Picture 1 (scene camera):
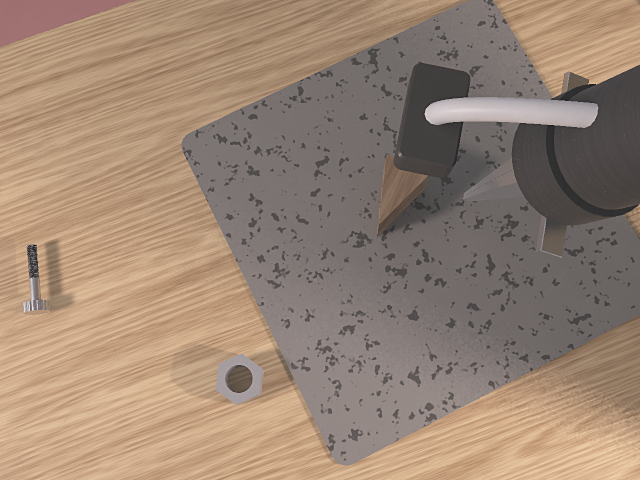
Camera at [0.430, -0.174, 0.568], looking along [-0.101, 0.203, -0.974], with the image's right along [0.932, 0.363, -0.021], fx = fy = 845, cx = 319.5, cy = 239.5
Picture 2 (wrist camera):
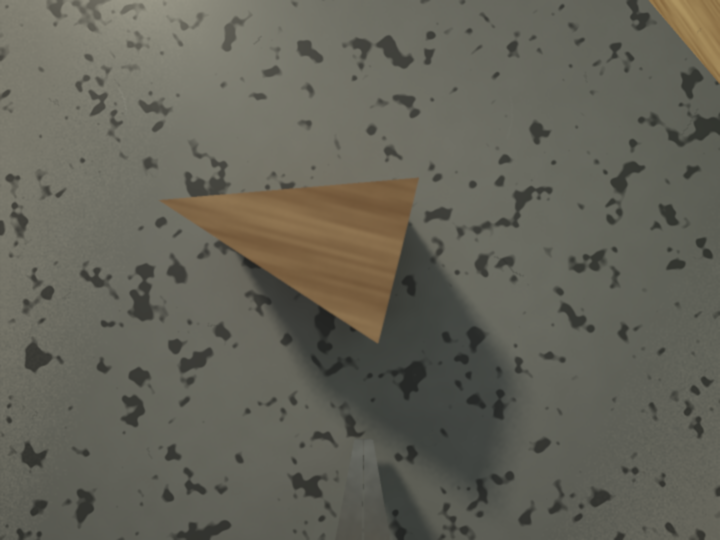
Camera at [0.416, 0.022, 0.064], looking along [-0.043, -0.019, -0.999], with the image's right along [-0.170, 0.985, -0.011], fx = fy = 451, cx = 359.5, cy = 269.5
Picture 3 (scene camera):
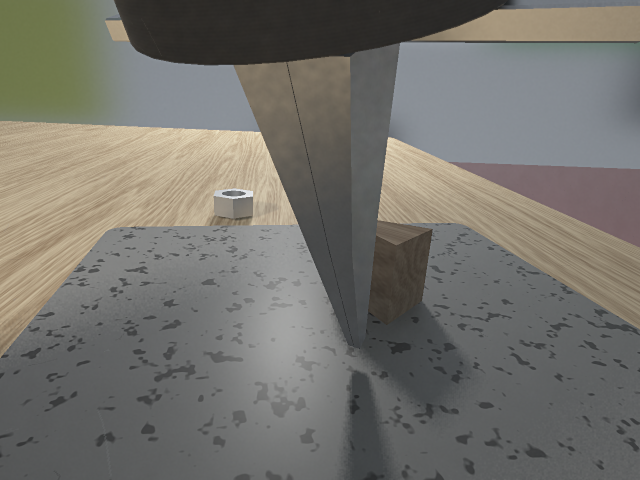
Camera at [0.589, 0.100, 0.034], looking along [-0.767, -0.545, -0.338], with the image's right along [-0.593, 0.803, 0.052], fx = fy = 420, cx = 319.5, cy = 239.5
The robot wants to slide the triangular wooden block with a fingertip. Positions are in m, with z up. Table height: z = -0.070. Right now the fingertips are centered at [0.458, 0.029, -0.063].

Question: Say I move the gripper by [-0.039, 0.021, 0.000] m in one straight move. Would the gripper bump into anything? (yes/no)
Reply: no
